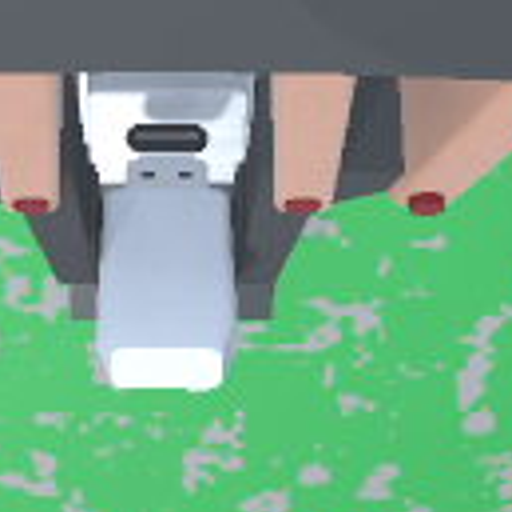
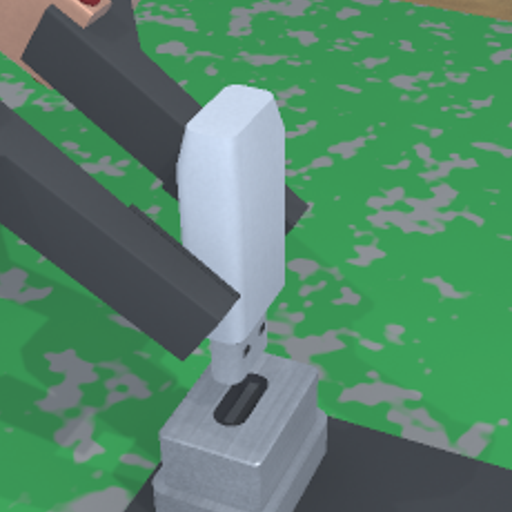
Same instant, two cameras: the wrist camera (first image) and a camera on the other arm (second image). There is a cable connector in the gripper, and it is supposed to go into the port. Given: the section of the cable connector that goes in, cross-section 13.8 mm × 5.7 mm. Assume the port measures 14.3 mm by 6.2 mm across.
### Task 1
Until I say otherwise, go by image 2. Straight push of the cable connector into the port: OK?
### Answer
Yes. It's lined up and straight, so slide it straight in.
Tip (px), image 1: (166, 170)
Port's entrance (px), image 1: (167, 138)
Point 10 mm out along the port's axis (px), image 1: (167, 172)
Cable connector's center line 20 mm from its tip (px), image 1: (166, 246)
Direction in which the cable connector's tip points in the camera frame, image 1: [0.00, -0.74, 0.68]
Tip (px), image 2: (240, 359)
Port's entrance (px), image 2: (241, 399)
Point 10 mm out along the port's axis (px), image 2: (239, 356)
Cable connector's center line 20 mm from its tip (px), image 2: (236, 264)
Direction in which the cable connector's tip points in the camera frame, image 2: [-0.03, 0.76, 0.65]
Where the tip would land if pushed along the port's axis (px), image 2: (241, 399)
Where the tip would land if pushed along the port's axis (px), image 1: (166, 138)
